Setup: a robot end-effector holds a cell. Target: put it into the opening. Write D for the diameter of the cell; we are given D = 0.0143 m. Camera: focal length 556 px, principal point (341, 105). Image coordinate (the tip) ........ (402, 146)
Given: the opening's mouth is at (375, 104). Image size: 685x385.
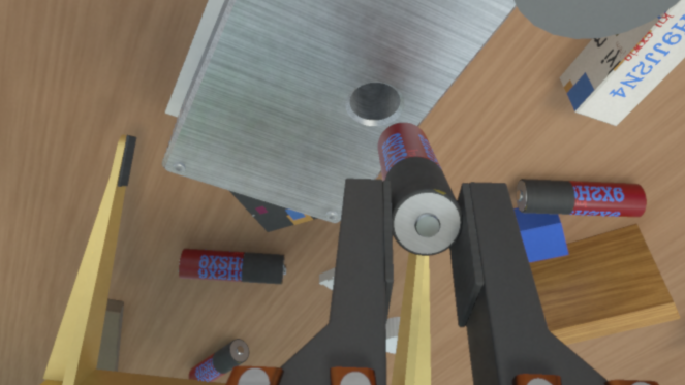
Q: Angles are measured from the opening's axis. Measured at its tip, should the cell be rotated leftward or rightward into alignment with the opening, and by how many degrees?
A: Rightward, 3°

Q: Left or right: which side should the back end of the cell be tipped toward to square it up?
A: Left

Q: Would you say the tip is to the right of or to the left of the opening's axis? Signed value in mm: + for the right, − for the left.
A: 7.1

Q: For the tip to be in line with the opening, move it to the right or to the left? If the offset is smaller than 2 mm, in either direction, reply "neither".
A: Left

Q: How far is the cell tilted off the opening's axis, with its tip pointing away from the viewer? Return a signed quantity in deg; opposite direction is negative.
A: 28

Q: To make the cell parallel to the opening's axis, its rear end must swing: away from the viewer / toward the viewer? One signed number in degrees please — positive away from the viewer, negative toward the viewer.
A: 28

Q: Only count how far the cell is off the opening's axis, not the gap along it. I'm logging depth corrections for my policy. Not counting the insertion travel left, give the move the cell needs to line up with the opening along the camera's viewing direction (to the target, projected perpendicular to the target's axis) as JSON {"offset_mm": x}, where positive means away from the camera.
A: {"offset_mm": -5.5}

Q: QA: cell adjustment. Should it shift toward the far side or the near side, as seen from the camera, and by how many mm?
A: Near side, 5.5 mm
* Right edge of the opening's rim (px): (400, 102)
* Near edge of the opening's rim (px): (373, 85)
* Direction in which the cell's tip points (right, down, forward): [0.01, -0.23, 0.97]
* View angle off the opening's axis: 41 degrees
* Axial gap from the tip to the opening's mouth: 12.2 mm
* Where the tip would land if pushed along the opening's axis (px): (399, 116)
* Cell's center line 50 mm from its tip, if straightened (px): (418, 312)
